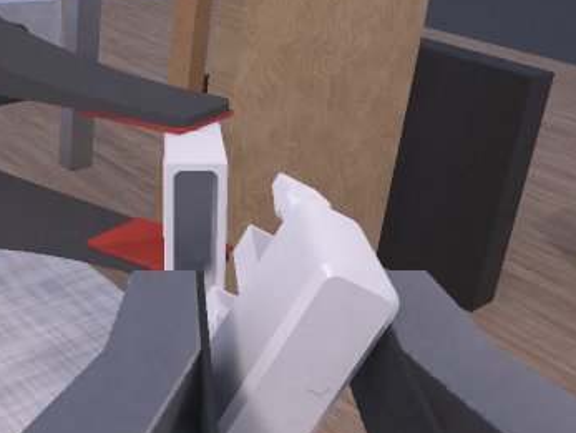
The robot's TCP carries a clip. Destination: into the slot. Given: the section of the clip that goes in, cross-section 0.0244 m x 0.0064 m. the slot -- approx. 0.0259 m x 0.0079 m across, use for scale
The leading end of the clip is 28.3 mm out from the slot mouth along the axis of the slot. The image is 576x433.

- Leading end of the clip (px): [260, 246]
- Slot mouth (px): [195, 237]
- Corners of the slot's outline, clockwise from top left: [173, 170], [218, 170], [215, 301], [173, 301]
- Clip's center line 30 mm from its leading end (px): [286, 361]
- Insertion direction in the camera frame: [0.00, -0.32, 0.95]
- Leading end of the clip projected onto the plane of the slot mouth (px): [243, 176]
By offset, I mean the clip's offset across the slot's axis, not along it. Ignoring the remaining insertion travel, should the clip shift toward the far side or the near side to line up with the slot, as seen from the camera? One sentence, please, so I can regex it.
It should shift toward the far side.
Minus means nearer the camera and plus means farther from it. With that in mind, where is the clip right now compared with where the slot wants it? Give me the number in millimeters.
-10.3 mm
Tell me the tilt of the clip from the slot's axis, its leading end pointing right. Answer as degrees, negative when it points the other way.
+1
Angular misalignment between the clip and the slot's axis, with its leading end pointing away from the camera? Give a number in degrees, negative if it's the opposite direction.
+2
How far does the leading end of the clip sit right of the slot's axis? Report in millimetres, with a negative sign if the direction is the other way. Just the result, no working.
+10.1
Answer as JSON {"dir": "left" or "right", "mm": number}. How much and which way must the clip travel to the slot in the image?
{"dir": "left", "mm": 10.1}
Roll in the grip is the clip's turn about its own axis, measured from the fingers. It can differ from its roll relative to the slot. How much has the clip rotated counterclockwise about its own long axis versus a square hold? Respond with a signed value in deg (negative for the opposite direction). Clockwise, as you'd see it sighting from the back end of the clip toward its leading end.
-28
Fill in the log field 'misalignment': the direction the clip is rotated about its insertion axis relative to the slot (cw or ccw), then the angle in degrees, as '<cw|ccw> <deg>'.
cw 27
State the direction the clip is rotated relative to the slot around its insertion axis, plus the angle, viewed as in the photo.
clockwise, 27°
